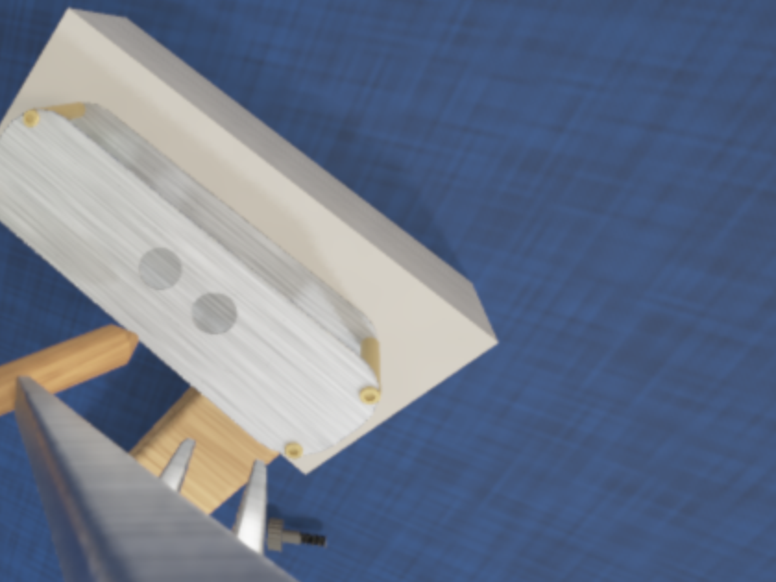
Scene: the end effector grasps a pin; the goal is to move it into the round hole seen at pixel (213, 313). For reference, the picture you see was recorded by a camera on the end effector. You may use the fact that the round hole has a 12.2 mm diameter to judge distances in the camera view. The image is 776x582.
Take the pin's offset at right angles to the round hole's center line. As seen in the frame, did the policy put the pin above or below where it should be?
Below
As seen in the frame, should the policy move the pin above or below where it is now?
Above
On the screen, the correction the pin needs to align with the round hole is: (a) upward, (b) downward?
(a) upward
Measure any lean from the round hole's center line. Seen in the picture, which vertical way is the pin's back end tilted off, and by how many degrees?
Down, 8°
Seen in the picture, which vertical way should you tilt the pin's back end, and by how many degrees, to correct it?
Up, 8°
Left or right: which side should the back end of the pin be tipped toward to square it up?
Right
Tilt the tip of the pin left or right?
Left
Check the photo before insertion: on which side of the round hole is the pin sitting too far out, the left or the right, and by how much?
The left, 17 mm
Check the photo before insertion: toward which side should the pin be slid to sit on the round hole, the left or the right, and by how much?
The right, 17 mm
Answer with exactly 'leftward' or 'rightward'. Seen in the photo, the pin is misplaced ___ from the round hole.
leftward
